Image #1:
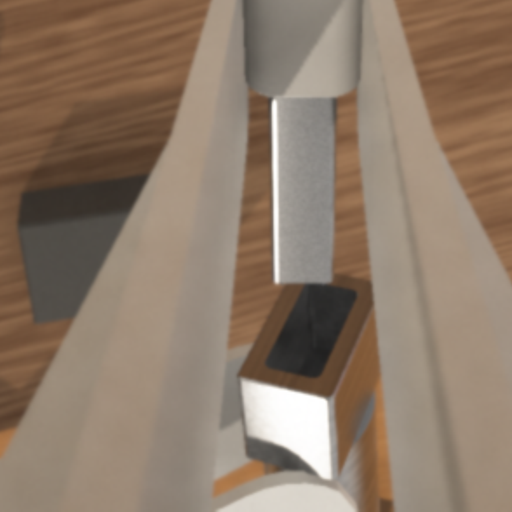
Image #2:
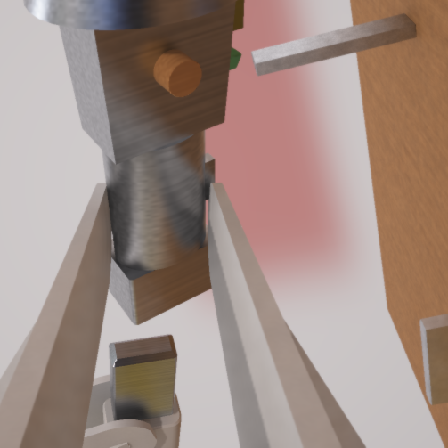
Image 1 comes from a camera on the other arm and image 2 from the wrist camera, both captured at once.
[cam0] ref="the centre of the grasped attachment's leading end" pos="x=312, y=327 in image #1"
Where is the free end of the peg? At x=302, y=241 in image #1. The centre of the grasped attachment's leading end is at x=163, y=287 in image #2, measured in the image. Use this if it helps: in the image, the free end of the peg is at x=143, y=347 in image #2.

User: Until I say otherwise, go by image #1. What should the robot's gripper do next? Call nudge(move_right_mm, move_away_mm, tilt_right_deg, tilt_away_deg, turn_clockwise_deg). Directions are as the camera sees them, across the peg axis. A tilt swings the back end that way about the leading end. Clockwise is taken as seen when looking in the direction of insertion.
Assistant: nudge(-1.4, -5.5, -3, 4, 20)
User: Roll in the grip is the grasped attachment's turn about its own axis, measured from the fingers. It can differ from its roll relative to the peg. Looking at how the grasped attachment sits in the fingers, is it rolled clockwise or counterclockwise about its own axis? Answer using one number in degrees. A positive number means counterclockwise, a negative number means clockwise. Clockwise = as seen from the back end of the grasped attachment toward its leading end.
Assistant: 31
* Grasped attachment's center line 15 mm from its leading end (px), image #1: x=317, y=400
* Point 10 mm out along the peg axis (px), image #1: x=302, y=294
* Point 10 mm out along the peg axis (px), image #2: x=143, y=324
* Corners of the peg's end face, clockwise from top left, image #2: x=112, y=342, x=169, y=334, x=173, y=351, x=115, y=360
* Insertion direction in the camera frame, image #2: [-0.04, 0.75, 0.66]
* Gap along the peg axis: 22.6 mm
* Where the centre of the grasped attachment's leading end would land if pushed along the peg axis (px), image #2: x=161, y=339
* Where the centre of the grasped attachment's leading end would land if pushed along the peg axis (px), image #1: x=313, y=213
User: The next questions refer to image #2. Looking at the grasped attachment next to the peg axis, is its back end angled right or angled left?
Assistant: Left
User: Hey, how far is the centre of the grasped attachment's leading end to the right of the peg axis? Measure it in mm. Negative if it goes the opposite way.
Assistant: 5.0
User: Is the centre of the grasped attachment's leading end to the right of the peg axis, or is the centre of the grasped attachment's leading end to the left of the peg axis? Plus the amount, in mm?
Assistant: 5.0 mm right
